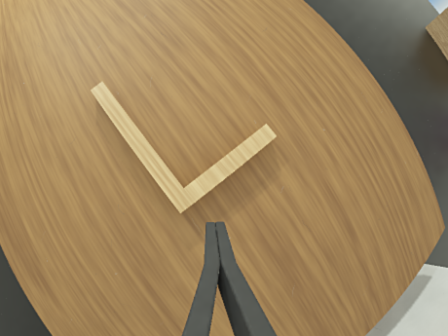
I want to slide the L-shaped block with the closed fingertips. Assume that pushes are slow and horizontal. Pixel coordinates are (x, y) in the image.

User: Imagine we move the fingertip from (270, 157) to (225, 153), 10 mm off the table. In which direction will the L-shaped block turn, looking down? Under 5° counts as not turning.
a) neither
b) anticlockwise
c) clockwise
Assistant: b
